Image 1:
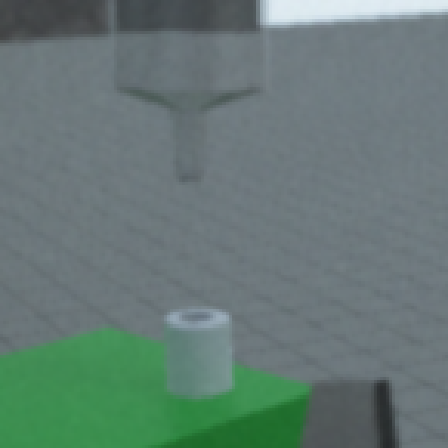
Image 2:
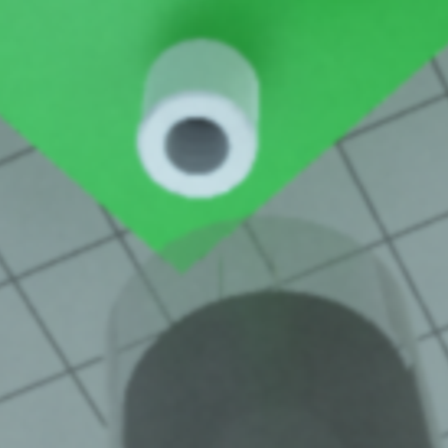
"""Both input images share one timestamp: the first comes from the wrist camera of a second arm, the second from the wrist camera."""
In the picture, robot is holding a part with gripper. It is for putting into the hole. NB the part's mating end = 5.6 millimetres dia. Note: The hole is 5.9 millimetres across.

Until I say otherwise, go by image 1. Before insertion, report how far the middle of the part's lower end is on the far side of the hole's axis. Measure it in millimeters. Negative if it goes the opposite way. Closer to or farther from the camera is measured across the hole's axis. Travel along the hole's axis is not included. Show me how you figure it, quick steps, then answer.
Image 1: tip at [190, 179], hole at [196, 317]
Image 2: tip at [246, 258], hole at [196, 146]
Let g be the gap along the axis, d the offset away from image 1's camera, and s the offset to the right in image 1
s ≈ 0.3 mm
In image 1 it looks 21.4 mm out along the axis: 0.96 g + 0.27 d = 21.4
In image 2 it looks 4.9 mm across the axis (right is positive): 0.98 d + 0.19 s = 4.9
Solving: g = 20.9 mm, d = 4.9 mm
Answer: 4.9
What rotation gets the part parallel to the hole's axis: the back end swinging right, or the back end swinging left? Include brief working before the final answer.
Tip at [190, 179]
20 mm back along its center line: [189, 46]
If it were straight, that would be at [182, 46]
The difference has a component of 6.3 px right
At about 6.61 px/mm, that's 6.3 / 6.61 = 1.0 mm
Its back end leans asin(1.0 / 20) = 3° that way, so its tip points left
Answer: Left
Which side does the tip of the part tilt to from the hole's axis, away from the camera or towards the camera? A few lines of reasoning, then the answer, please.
If it were straight, the part would be seen about 80° from end-on
It's seen about 85° from end-on
Its back end leans 85 - 80 = 5° away from the camera, so its tip points towards the camera
Answer: Towards
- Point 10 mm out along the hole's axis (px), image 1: [192, 254]
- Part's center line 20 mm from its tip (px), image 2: [266, 396]
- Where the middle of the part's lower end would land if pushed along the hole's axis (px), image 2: [252, 146]
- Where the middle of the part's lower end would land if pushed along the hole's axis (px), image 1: [197, 308]
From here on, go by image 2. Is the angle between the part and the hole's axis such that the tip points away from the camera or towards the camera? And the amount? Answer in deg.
Towards, 2°
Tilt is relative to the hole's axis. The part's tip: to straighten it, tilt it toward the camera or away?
Away, by 2°.
